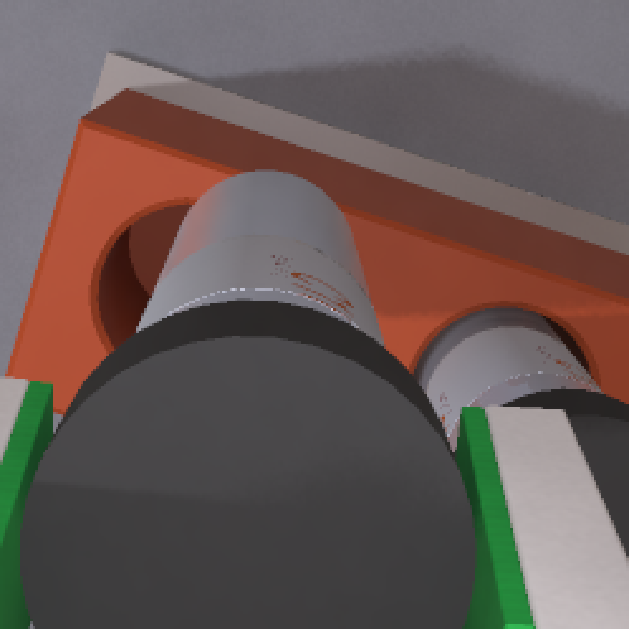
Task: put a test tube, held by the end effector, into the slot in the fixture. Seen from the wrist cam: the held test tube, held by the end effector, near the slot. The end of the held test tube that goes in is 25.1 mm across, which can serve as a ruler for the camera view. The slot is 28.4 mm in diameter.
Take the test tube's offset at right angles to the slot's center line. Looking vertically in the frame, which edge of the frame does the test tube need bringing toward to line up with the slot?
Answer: The bottom edge

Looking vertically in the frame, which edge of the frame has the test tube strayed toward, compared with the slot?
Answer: The top edge

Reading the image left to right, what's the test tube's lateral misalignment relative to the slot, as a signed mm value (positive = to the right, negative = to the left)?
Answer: +11.4 mm

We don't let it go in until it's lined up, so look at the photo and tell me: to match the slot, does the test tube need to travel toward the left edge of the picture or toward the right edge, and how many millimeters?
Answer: Toward the left edge, 11.4 mm
